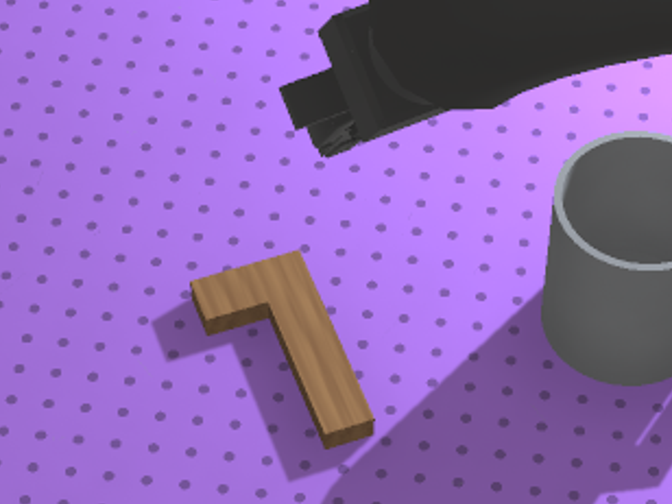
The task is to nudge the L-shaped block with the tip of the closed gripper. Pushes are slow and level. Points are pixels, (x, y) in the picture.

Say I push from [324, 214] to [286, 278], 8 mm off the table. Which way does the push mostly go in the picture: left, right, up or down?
down

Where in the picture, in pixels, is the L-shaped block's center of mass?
[292, 336]

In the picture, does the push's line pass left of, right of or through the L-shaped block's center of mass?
Left of it

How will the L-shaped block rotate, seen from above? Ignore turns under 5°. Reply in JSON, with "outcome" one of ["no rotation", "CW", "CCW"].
{"outcome": "CCW"}
